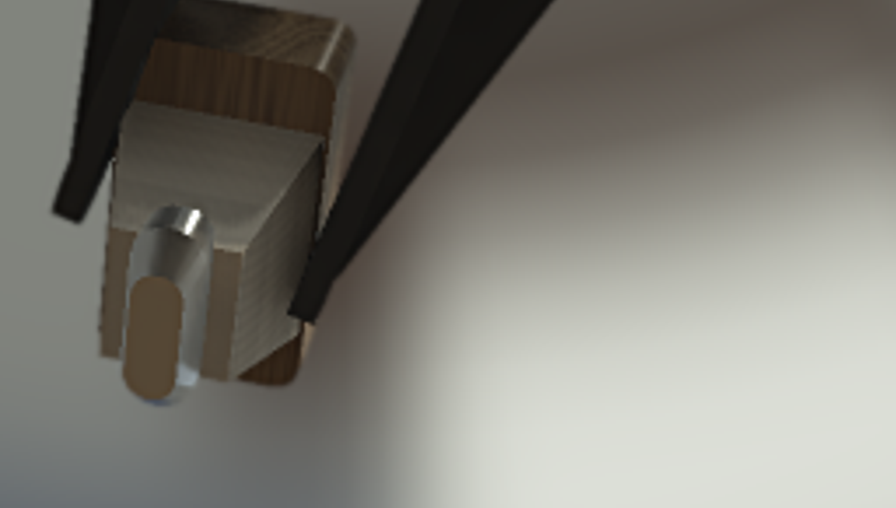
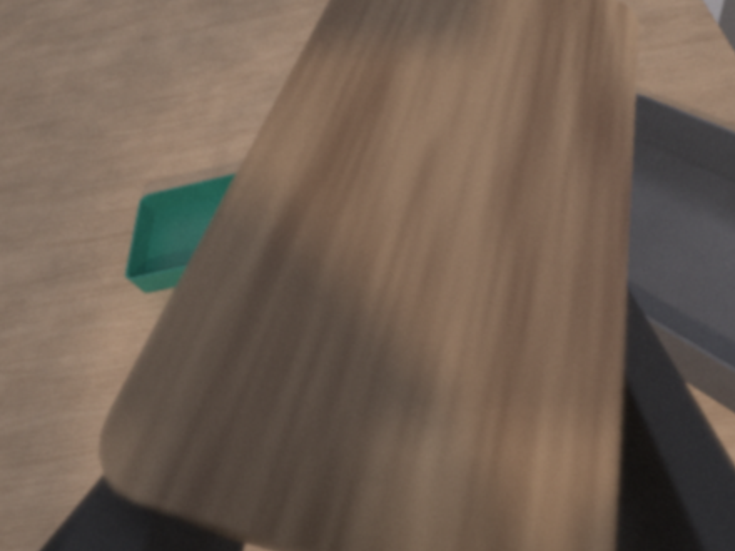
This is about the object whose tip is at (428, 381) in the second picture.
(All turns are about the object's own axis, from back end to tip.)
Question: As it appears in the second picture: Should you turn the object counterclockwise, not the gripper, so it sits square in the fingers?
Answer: yes
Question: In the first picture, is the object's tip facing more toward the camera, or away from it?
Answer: toward
